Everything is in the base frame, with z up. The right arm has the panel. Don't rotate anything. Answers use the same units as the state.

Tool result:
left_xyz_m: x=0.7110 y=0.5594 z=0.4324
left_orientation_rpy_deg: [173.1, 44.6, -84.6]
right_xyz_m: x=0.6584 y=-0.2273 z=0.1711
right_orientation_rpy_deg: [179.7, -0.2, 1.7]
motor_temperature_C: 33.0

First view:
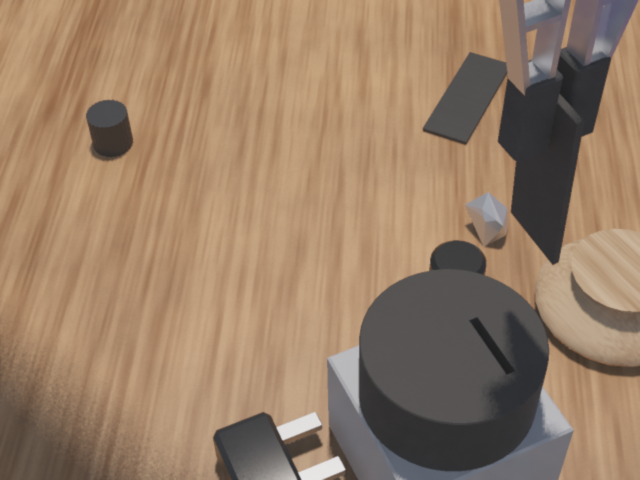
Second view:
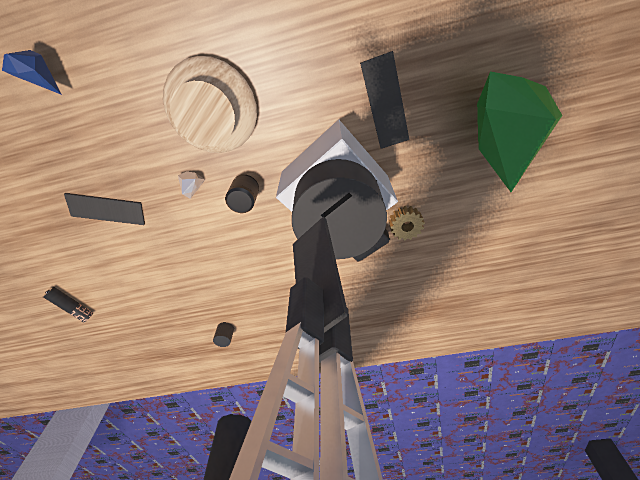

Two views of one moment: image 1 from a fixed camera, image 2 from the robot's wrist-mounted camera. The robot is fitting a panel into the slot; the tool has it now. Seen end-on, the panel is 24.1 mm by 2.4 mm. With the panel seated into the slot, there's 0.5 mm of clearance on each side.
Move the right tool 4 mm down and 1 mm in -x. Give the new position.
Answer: x=0.6574 y=-0.2273 z=0.1671

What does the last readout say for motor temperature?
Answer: 33.0 C
